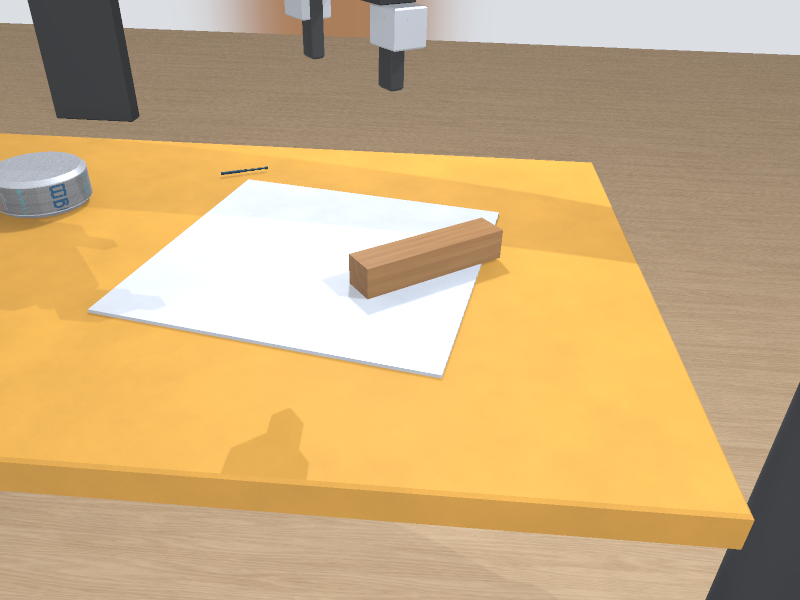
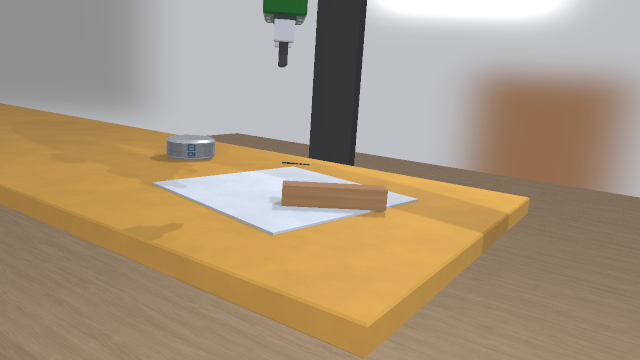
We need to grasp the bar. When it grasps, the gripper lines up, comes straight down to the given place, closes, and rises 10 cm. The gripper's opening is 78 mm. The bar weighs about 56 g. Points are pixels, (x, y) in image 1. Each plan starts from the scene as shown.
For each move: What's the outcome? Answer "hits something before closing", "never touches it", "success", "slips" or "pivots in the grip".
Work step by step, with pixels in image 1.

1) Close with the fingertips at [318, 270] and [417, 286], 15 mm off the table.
Way in: clear.
The fingers overlap it by 11 mm from their tips.
They meet a corner or a slope.
That's too steep for friction to hold.
Answer: slips

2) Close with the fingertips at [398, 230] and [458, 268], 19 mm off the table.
Way in: clear.
The fingers overlap it by 7 mm from their tips.
Width at the pads: 27 mm
Once gripped, the pads press on it head-on.
Weight: about 56 g
Center of mass: [428, 255], 1 mm horizontally from the middle of where it's gripped
The pads can hold that.
Answer: success
